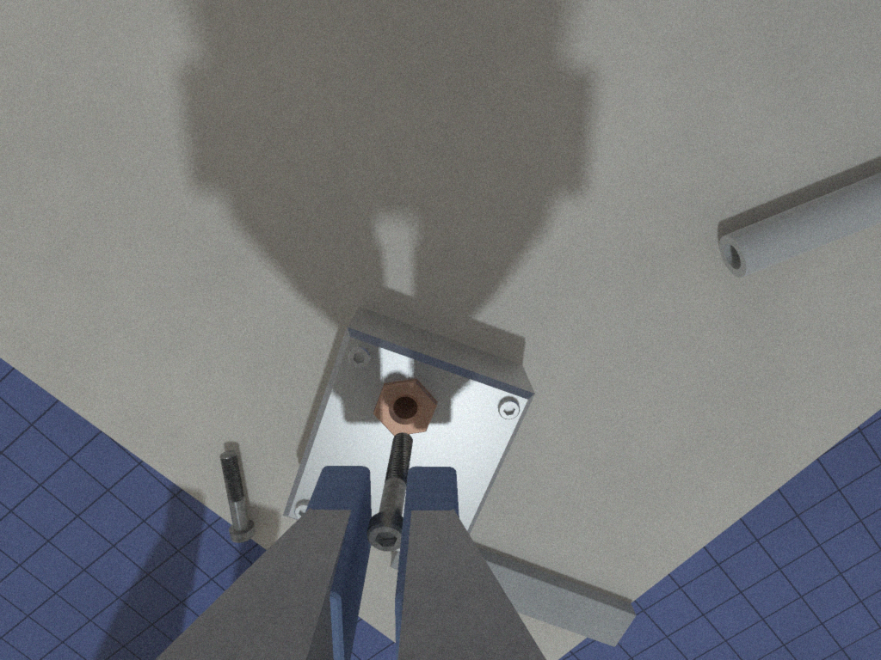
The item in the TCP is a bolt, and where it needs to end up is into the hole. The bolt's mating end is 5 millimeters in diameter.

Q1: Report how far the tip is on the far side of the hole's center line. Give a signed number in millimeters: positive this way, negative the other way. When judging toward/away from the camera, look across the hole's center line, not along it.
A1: 4

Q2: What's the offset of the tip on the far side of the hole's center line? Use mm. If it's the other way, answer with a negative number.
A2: 4

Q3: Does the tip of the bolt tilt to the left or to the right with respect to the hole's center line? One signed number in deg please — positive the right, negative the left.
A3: 1

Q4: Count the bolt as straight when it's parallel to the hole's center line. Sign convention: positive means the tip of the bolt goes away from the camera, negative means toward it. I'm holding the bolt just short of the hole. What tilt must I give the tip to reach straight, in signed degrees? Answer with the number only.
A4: 11

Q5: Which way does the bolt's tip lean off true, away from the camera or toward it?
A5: Toward
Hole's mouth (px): [405, 409]
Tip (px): [403, 439]
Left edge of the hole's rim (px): [392, 408]
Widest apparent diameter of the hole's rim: 25 px
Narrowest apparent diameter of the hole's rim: 22 px
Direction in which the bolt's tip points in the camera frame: [0.05, -0.46, 0.89]

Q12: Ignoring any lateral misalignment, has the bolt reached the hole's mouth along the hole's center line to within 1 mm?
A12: No
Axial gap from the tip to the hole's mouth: 8 mm
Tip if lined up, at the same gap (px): [403, 423]
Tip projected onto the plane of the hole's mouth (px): [405, 425]
